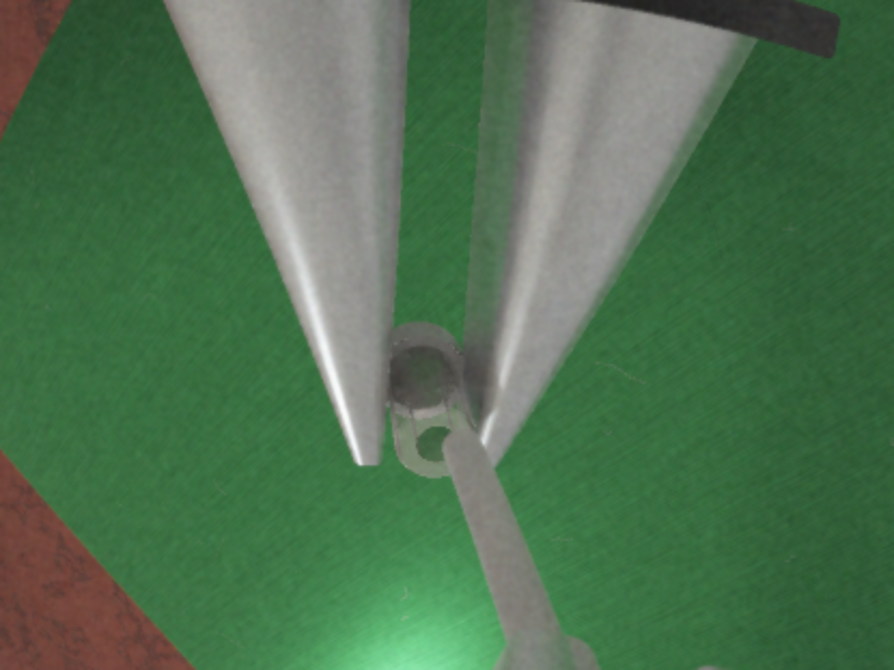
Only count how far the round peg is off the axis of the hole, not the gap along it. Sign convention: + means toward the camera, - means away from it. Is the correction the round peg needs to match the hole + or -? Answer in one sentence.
The correction is -.
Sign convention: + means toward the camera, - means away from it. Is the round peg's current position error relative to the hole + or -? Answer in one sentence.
The error is +.
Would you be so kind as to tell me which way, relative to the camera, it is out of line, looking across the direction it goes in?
Toward the camera
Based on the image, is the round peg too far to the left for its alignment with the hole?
No
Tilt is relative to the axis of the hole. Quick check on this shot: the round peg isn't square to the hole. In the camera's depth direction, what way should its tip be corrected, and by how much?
Toward the camera, 2°
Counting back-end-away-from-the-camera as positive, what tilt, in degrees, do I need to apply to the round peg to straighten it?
2 degrees
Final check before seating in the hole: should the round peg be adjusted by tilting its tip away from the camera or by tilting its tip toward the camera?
It should be adjusted by tilting its tip 2° toward the camera.
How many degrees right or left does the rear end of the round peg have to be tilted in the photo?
3° left.
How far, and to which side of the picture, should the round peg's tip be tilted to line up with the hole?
3° to the right
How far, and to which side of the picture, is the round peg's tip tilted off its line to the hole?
3° to the left
